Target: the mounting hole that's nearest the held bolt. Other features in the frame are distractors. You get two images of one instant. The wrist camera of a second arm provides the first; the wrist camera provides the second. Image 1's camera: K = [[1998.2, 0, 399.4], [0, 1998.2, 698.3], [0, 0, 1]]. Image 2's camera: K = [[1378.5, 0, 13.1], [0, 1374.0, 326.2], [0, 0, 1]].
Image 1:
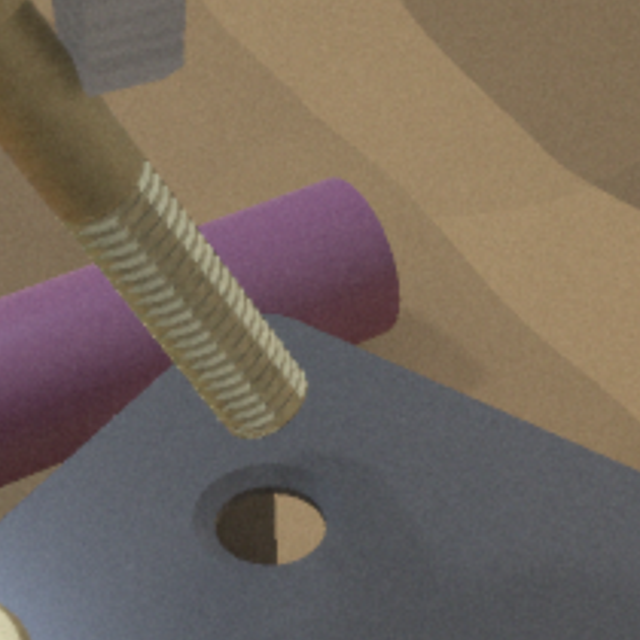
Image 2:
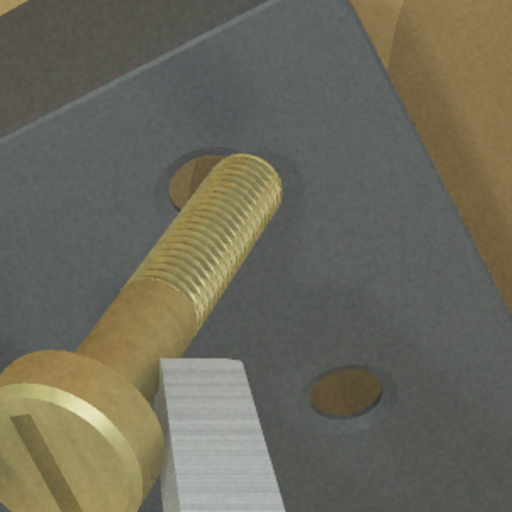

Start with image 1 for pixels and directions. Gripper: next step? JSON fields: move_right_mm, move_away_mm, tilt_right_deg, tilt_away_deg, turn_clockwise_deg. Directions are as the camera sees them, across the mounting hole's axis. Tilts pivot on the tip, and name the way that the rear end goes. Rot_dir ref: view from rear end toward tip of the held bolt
{"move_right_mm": -0.1, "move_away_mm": -6.6, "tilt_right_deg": 27, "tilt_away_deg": 4, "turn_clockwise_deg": 0}
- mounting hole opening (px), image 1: [269, 516]
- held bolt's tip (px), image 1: [266, 403]
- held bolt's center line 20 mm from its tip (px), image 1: [139, 236]
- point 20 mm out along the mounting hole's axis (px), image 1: [262, 325]
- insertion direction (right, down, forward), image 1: [-0.02, 0.64, 0.77]
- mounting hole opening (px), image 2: [211, 194]
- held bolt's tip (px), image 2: [247, 185]
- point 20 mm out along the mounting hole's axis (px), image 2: [232, 315]
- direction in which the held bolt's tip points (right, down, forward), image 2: [0.44, -0.53, 0.73]
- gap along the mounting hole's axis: 6.5 mm
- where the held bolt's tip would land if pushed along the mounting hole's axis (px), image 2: [239, 149]
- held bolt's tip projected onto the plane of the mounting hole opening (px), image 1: [269, 461]

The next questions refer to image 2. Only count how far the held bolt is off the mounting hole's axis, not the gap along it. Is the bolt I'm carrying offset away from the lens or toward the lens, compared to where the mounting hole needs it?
It's offset toward the lens.
